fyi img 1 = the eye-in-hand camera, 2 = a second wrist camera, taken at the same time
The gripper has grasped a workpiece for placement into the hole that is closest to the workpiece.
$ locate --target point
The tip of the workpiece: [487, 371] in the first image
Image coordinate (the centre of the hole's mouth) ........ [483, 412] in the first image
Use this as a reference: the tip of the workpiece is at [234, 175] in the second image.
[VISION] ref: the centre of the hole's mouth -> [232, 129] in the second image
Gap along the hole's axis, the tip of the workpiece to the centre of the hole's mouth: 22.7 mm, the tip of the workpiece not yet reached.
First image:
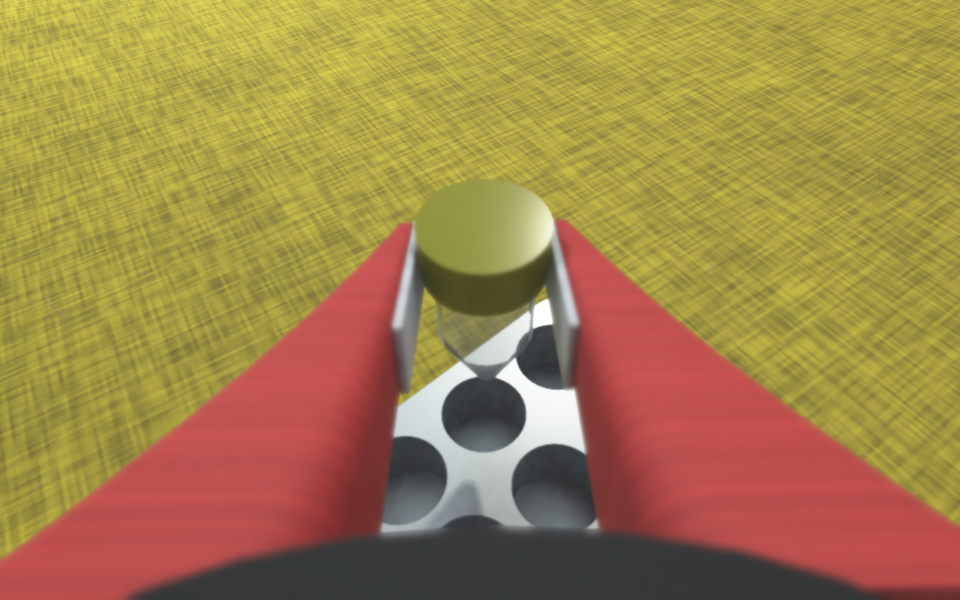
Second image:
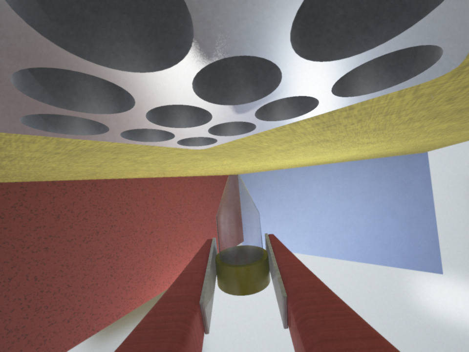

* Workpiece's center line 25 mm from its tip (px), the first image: [485, 309]
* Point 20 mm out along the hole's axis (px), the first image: [482, 374]
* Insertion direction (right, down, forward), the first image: [0.02, 0.64, 0.77]
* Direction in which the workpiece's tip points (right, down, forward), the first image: [0.02, 0.64, 0.77]
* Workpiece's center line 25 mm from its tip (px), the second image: [238, 226]
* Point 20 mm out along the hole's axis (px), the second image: [235, 169]
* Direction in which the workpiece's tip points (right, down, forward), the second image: [-0.09, -1.00, 0.03]
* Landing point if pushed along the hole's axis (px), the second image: [229, 129]
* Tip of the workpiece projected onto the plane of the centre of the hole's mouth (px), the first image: [487, 415]
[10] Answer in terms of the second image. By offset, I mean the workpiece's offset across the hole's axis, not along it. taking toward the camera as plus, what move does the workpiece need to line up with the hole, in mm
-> -1 mm
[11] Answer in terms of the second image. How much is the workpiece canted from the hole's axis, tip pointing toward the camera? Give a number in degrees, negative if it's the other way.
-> 0.0
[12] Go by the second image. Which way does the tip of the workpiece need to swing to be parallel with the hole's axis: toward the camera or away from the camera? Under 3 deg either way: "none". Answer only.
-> none
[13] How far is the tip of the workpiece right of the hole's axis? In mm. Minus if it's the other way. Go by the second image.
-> -1
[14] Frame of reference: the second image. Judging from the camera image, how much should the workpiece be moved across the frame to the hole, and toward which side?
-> 1 mm toward the right
